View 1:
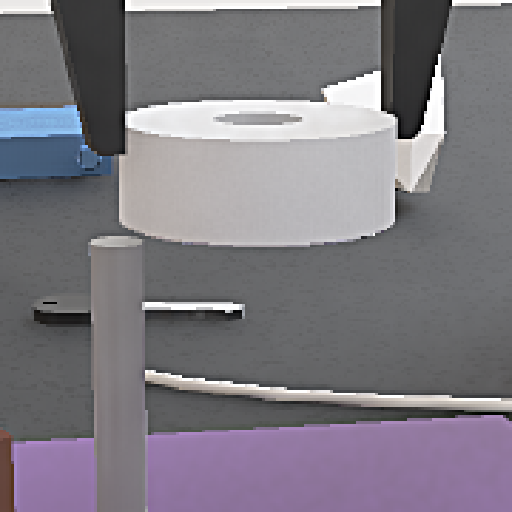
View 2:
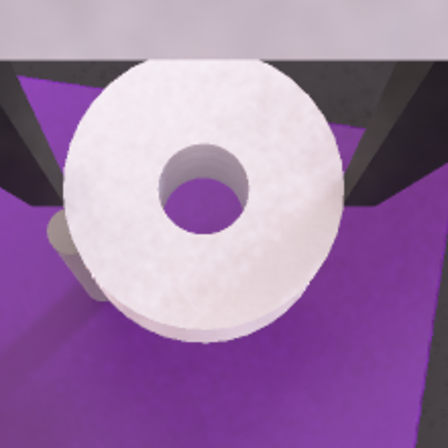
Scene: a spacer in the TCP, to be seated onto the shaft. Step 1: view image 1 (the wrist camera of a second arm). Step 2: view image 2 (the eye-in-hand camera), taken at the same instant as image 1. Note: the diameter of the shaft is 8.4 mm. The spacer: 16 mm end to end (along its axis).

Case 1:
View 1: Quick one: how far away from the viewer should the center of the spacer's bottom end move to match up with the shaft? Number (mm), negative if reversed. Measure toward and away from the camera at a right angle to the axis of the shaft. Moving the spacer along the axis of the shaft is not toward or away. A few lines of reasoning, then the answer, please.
View 1: bottom at (257,218), shaft at (116,241)
View 2: bottom at (203,218), shaft at (70,231)
Let g be the gap along the axis, d the offset away from view 1's camera, and s the offset to the right in view 1
s ≈ 22.4 mm
In view 1 it looks 3.3 mm out along the axis: 0.98 g + 0.21 d - 0.01 s = 3.3
In view 2 it looks 21.4 mm across the axis (right is positive): 0.75 d + 0.66 s = 21.4
Solving: g = 1.7 mm, d = 8.8 mm
Final answer: -8.8
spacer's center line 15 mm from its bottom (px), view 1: (257,126)
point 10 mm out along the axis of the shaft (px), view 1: (115,178)
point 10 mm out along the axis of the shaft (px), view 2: (60,215)
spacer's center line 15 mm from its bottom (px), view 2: (203,191)
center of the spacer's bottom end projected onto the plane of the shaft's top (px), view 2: (203,221)
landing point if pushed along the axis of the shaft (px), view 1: (257,229)
